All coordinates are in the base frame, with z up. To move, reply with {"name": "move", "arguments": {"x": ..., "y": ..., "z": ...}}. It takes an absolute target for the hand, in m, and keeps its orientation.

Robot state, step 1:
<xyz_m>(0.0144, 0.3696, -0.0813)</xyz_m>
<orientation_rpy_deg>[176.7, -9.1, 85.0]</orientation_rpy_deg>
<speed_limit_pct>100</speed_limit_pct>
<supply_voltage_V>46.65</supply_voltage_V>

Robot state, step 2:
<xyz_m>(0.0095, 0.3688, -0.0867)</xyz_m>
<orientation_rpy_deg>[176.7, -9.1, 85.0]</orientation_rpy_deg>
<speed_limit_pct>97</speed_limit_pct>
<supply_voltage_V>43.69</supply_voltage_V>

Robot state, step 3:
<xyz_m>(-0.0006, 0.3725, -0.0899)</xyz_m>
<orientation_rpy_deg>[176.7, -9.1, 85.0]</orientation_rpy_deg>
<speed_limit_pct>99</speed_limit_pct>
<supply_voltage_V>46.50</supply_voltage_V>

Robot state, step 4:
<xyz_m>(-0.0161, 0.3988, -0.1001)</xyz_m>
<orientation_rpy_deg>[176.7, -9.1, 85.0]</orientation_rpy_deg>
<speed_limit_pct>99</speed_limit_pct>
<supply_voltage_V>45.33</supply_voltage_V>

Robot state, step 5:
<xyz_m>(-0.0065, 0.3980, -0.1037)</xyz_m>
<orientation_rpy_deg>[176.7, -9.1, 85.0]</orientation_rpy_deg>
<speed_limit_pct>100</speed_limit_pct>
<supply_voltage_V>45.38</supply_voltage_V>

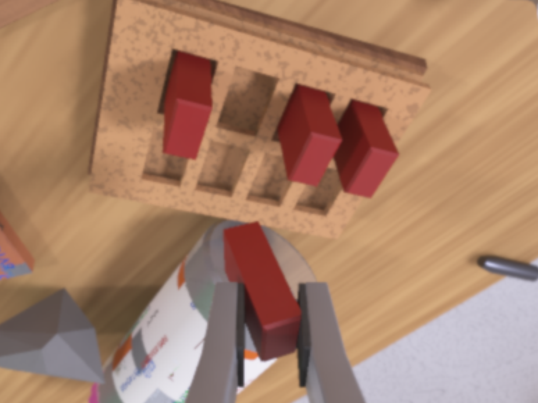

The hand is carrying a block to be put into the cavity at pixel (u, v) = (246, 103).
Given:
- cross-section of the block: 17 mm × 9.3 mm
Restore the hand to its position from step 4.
{"name": "move", "arguments": {"x": -0.0161, "y": 0.3988, "z": -0.1001}}
